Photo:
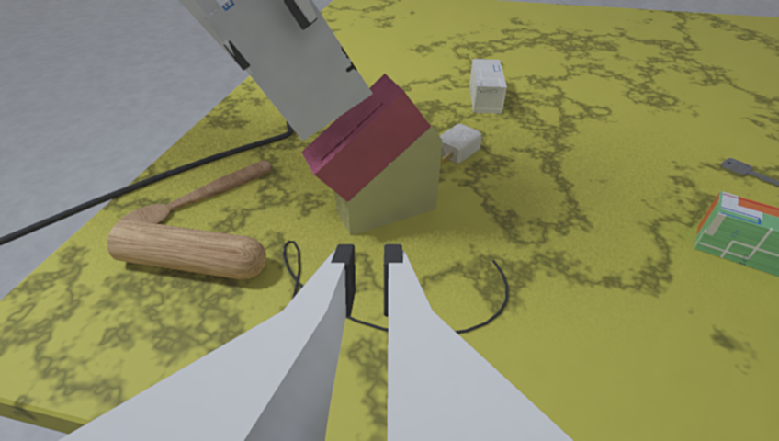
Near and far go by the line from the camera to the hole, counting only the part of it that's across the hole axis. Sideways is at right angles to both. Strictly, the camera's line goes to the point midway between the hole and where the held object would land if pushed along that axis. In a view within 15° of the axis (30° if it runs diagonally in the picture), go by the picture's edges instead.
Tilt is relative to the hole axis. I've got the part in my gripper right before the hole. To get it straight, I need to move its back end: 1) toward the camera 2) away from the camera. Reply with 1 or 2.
1
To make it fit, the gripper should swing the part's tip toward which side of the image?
Right
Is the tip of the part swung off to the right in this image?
No.
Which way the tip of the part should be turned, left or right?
It should be turned to the right.
